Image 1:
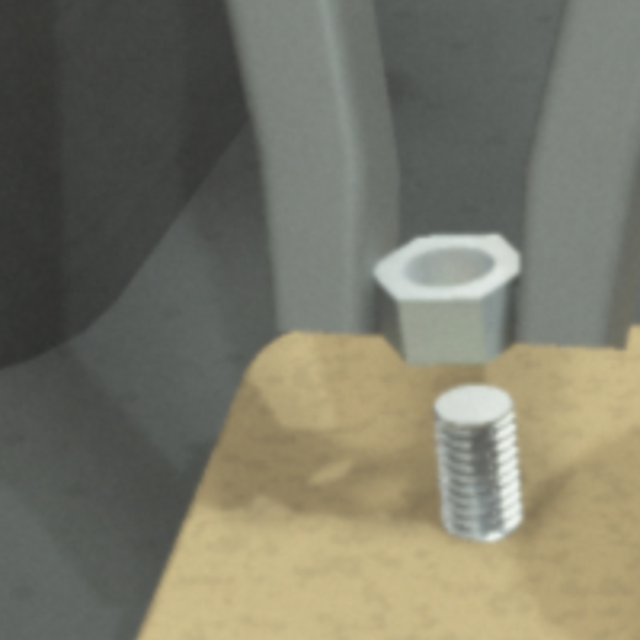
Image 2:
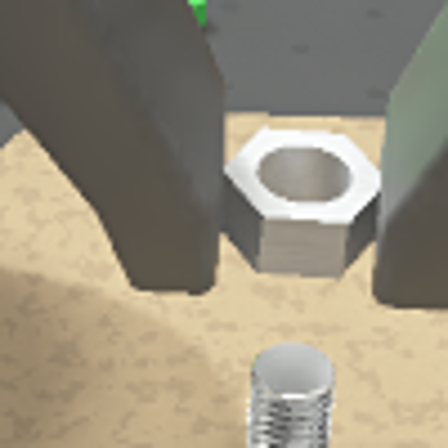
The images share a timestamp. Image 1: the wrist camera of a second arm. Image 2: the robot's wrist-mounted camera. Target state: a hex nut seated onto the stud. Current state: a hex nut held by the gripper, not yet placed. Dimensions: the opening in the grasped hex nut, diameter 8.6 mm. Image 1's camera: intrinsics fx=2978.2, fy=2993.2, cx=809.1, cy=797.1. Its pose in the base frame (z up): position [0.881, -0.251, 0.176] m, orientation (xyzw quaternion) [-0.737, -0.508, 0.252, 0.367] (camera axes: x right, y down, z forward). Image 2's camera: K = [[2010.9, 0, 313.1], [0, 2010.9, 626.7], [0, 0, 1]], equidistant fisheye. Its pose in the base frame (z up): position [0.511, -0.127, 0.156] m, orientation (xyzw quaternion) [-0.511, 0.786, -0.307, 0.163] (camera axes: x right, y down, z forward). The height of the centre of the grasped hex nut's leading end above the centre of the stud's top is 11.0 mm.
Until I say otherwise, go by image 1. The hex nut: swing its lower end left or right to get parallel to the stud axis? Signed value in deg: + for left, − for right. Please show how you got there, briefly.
Lower end at (457, 334)
10 mm back along its center line: (444, 234)
If it were straight, that would be at (450, 235)
The difference has a component of 5.5 px left
At about 11.09 px/mm, that's 5.5 / 11.09 = 0.5 mm
Its upper end leans asin(0.5 / 10) = 3° that way, so its lower end points right
=> +3

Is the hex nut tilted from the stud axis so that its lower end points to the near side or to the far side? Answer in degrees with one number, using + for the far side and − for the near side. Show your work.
Lower end at (457, 334)
10 mm back along its center line: (444, 234)
If it were straight, that would be at (450, 235)
The difference has a component of 1.6 px to the far side
At about 5.01 px/mm, that's 1.6 / 5.01 = 0.3 mm
Its upper end leans asin(0.3 / 10) = 2° that way, so its lower end points to the near side
=> -2

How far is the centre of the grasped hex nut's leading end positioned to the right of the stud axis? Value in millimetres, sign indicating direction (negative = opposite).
-0.9

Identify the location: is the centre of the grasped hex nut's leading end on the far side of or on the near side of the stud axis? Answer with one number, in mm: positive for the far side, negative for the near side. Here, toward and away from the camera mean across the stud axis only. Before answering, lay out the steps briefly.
Image 1: lower end at (457, 334), stud at (473, 404)
Image 2: lower end at (296, 232), stud at (293, 368)
Let g be the gap along the axis, d the offset away from image 1's camera, and s the offset to the right in image 1
s ≈ -0.9 mm
In image 1 it looks 6.5 mm out along the axis: 0.87 g + 0.49 d = 6.5
In image 2 it looks 12.4 mm out along the axis: 0.74 g - 0.65 d - 0.16 s = 12.4
Solving: g = 11.0 mm, d = -6.3 mm
=> -6.3

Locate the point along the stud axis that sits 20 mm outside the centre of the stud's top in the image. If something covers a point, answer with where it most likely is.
(458, 214)

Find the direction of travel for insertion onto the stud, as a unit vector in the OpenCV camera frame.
[0.00, 0.80, 0.60]

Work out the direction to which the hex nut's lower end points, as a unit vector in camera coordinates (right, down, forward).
[0.05, 0.81, 0.58]

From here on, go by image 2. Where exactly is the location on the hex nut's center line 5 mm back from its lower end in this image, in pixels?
(302, 189)

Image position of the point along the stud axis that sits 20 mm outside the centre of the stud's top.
(305, 196)

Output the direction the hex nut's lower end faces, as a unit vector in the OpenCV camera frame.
[-0.11, 0.63, 0.77]

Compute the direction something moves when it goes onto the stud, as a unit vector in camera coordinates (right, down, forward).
[-0.06, 0.65, 0.76]

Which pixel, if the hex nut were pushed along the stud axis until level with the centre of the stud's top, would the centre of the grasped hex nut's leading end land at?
(290, 323)

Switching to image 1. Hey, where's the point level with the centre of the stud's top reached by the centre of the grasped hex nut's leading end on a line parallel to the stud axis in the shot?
(466, 437)
